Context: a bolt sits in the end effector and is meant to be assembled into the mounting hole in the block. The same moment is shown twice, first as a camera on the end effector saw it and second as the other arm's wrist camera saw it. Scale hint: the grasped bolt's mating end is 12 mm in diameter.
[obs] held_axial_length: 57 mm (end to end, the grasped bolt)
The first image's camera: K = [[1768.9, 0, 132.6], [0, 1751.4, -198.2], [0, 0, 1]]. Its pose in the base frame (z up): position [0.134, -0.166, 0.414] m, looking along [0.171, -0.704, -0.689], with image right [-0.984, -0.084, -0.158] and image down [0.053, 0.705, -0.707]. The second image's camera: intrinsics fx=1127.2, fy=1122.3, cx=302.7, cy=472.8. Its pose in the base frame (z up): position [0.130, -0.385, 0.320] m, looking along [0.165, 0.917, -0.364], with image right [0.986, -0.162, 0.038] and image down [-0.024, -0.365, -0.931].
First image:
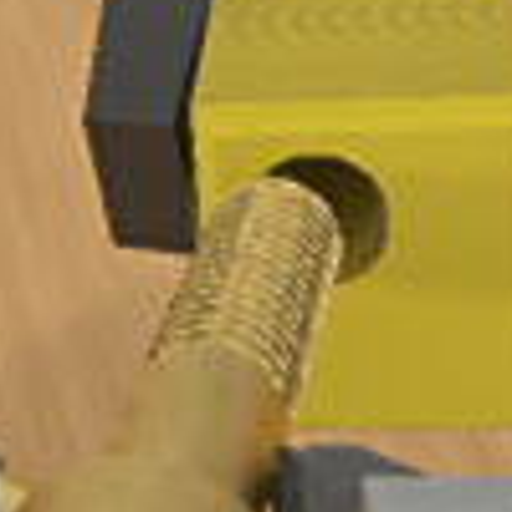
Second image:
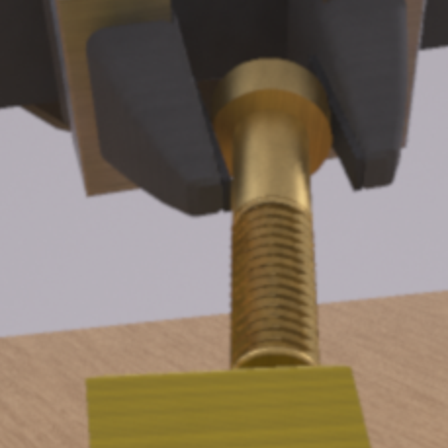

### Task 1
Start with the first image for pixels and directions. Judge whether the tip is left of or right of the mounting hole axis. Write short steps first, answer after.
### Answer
Tip at [275, 237], mounting hole at [316, 220]
Gap along the axis ≈ 4.5 mm
Pushed straight in, it lands at [276, 214]
Its miss has a component of 39.9 px left
Scale that way ≈ 11.21 px/mm
Offset = 39.9 / 11.21 = 3.6 mm
Final answer: Left
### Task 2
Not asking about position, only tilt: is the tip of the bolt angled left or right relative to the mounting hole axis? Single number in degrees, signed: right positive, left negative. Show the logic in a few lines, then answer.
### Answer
Tip at [275, 237]
30 mm back along its center line: [206, 425]
If it were straight, that would be at [260, 430]
The difference has a component of 55.1 px left
At about 14.1 px/mm, that's 55.1 / 14.1 = 3.9 mm
Its back end leans asin(3.9 / 30) = 7° that way, so its tip points right
Final answer: 7
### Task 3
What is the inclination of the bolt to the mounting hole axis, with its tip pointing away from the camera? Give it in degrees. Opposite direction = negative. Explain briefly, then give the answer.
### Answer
If it were straight, the bolt would be seen about 27° from end-on
It's seen about 28° from end-on
Its back end leans 28 - 27 = 1° away from the camera, so its tip points toward the camera
Final answer: -1
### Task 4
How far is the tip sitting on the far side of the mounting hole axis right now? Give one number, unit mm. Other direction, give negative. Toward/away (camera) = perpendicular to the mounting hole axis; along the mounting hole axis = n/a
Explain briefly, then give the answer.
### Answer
The first image: tip at [275, 237], mounting hole at [316, 220]
The second image: tip at [275, 381], mounting hole at [252, 413]
Let g be the gap along the axis, d the offset away from the first image's camera, and s the offset to the right in the first image
s ≈ -3.6 mm
In the first image it looks 1.6 mm out along the axis: 0.44 g + 0.9 d + 0.02 s = 1.6
In the second image it looks 3.5 mm out along the axis: 0.78 g - 0.62 d + 0.05 s = 3.5
Solving: g = 4.5 mm, d = -0.3 mm
Final answer: -0.3
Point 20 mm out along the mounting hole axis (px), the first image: [313, 334]
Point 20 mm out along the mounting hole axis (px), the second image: [232, 300]
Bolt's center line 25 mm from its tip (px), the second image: [272, 246]
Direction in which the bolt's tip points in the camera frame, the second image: [0.03, 0.81, -0.59]
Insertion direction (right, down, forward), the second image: [0.16, 0.80, -0.58]
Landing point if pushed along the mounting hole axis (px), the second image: [280, 408]
